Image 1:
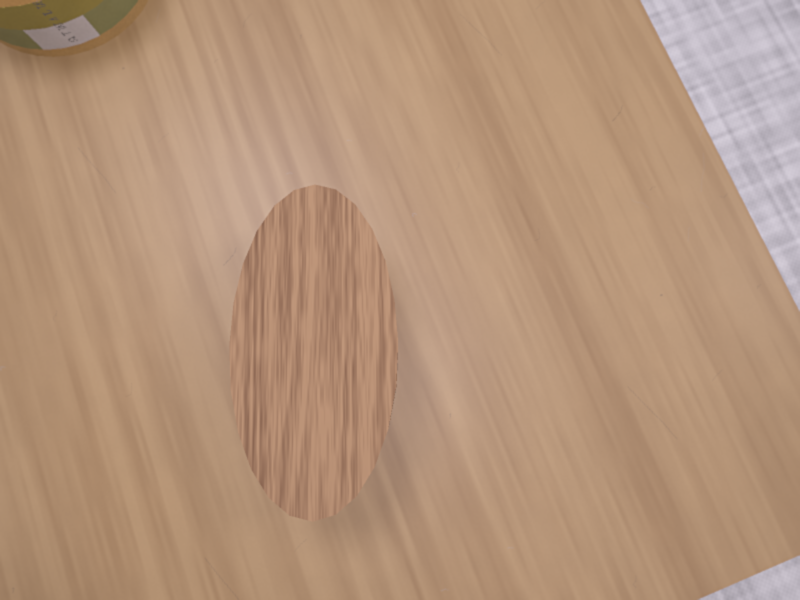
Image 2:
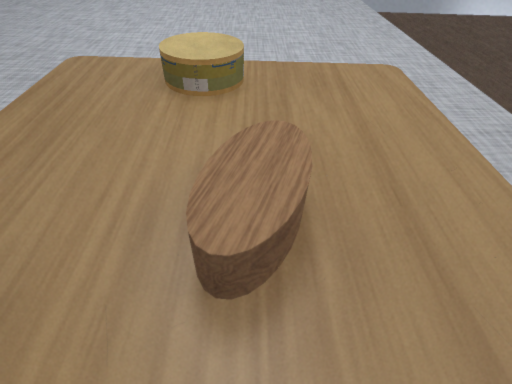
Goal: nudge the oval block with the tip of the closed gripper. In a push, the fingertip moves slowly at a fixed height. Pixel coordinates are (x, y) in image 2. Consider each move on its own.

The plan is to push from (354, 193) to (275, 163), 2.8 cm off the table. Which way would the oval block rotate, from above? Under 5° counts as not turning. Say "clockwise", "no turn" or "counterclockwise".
counterclockwise

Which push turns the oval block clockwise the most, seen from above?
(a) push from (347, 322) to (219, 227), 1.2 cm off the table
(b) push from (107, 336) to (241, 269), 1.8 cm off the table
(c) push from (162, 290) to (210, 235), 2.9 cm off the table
(a)

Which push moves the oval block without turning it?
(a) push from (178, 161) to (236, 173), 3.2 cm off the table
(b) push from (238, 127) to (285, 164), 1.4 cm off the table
(a)

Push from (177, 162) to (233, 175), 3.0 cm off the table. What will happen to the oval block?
It slides along with almost no turn.

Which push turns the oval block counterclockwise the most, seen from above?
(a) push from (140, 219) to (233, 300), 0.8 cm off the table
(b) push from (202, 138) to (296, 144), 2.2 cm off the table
(a)
